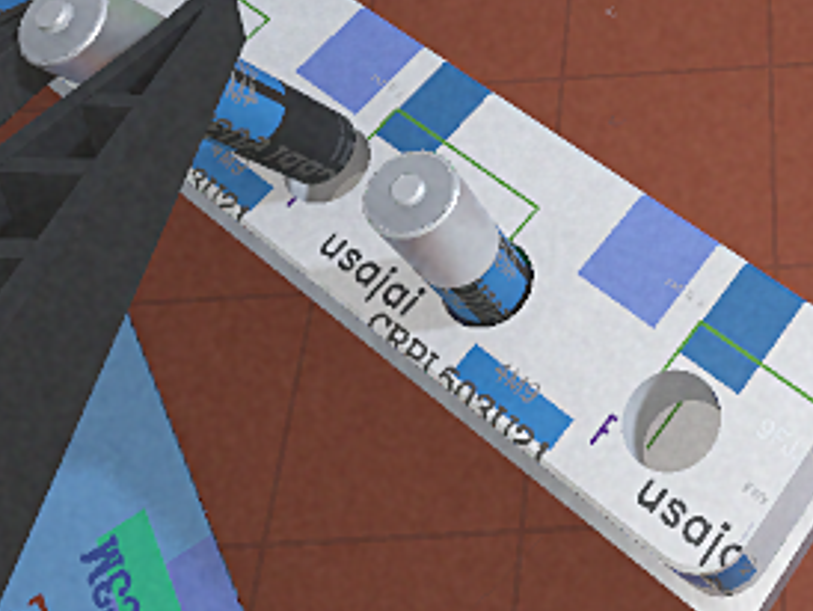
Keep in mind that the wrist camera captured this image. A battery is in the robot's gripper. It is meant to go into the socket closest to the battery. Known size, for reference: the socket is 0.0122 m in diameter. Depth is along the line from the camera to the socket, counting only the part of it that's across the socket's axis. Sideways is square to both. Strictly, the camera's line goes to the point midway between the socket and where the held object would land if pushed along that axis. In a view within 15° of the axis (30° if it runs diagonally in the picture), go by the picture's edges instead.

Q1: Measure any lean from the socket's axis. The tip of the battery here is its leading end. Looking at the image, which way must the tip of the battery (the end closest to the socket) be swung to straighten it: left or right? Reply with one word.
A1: left
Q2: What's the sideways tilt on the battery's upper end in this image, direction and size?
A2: Left, 13°
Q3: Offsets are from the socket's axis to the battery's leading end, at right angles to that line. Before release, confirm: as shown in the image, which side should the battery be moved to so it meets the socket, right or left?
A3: Left
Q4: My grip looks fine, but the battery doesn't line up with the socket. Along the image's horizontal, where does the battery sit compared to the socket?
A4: To the right of it.
